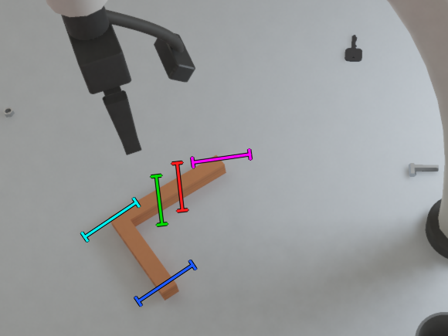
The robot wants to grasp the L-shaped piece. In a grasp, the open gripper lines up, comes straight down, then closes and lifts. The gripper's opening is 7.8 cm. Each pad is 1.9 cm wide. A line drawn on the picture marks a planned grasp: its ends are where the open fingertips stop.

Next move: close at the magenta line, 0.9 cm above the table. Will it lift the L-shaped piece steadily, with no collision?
No
